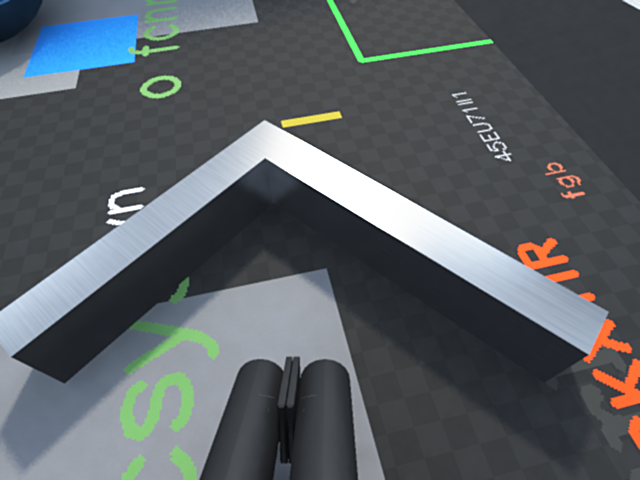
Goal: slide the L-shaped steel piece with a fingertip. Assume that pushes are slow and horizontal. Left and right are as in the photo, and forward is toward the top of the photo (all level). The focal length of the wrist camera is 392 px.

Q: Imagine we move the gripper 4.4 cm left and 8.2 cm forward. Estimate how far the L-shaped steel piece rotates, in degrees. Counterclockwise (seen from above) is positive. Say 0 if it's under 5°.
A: -22
